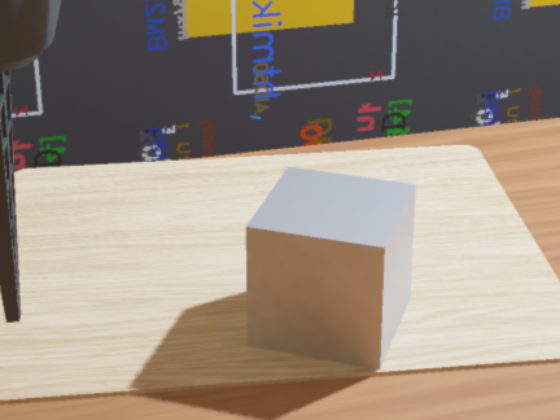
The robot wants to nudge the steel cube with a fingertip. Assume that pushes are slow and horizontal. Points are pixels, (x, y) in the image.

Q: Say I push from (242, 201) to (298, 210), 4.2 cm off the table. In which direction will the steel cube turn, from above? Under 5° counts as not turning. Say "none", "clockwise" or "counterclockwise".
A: clockwise
